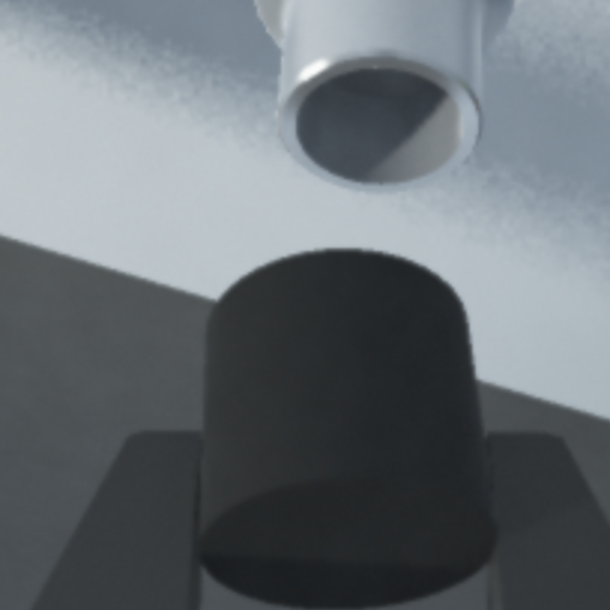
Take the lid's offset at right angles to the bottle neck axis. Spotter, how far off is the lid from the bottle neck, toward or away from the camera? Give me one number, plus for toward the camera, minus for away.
-10 mm
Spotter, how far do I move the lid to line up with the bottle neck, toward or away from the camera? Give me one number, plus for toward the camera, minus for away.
+10 mm
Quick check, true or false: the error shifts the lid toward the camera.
False
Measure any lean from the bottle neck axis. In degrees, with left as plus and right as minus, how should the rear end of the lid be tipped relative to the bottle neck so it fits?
+5°
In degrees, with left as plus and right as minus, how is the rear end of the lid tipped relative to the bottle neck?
-5°
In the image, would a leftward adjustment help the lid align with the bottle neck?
No
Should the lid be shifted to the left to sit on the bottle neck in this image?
No
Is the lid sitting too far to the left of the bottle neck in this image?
Yes
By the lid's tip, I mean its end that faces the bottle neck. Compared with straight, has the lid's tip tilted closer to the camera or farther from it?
Farther from the camera.
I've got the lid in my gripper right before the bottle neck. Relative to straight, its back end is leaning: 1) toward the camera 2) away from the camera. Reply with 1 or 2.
1
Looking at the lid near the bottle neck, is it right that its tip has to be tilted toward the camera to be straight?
Yes
